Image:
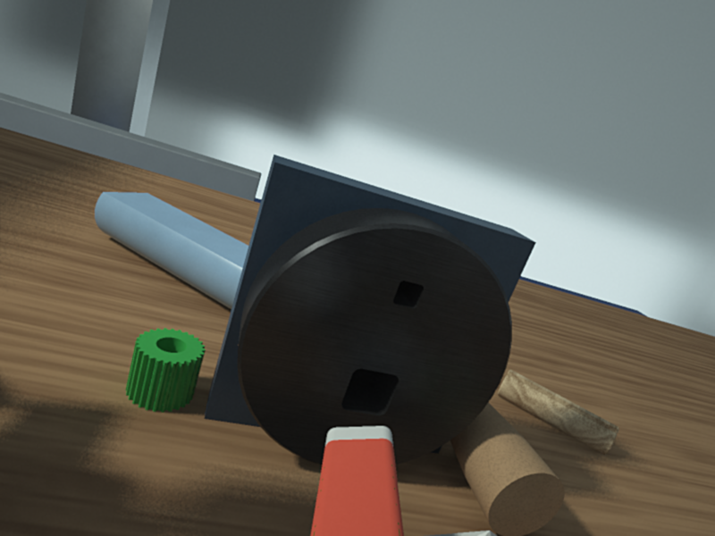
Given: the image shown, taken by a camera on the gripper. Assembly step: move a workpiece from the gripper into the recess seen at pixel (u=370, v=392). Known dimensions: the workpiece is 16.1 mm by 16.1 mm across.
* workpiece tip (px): (360, 457)
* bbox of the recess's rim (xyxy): [339, 367, 401, 416]
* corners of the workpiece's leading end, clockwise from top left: (326, 427), (391, 425), (393, 486), (329, 488)
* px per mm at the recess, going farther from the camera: 2.4
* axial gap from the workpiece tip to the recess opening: 40.9 mm
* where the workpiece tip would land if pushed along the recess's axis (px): (337, 367)

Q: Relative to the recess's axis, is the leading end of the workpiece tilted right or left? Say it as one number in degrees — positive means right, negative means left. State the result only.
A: 7

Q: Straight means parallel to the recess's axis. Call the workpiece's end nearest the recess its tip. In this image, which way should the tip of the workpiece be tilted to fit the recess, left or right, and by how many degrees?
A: Left, 7 degrees

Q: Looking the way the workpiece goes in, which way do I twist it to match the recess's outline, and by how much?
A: Clockwise, 20°

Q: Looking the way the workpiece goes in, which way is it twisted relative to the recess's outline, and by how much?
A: Counterclockwise, 20°

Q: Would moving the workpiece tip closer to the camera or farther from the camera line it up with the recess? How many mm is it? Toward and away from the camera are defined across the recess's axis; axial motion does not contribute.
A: farther, 13.6 mm

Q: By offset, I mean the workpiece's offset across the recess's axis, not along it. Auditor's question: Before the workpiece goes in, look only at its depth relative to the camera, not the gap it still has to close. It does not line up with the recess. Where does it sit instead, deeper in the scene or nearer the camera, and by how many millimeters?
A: Nearer the camera, 13.6 mm

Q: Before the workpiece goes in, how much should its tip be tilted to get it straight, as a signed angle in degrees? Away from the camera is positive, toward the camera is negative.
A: -16°

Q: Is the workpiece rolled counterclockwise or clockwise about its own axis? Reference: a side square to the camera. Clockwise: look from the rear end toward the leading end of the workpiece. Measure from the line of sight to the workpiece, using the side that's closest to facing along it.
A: counterclockwise
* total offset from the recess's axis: 15.9 mm
